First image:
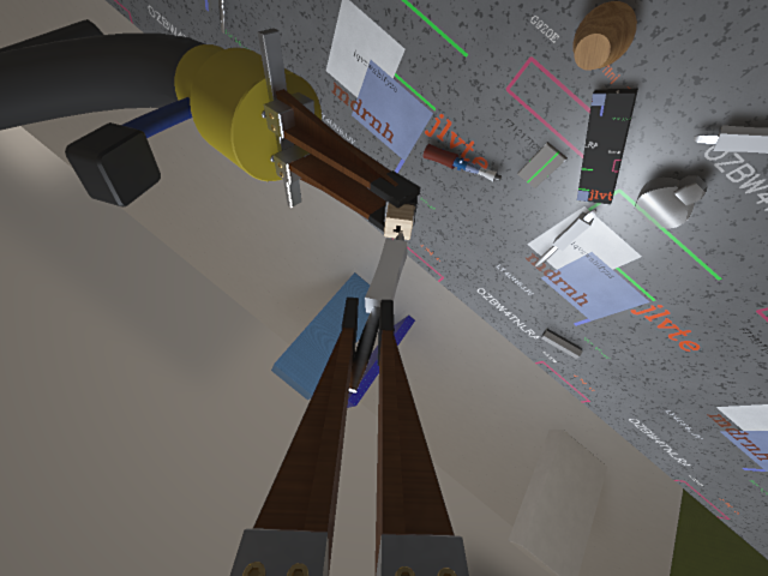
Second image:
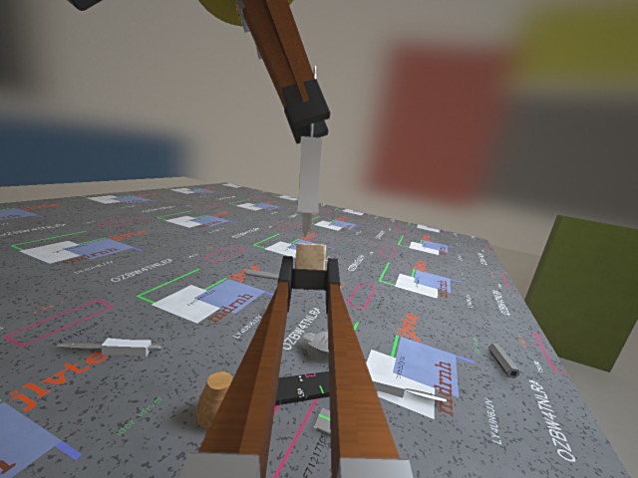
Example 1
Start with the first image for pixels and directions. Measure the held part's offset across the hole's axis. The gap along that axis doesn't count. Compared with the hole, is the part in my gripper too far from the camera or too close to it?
It's too close to the camera.
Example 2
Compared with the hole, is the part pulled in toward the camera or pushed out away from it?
Pulled in
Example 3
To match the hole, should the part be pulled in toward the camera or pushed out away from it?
Pushed out
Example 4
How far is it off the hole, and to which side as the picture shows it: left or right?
2 mm to the right
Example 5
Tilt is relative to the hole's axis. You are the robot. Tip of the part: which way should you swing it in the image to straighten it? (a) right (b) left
b
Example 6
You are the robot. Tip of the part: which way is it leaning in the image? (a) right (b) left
a
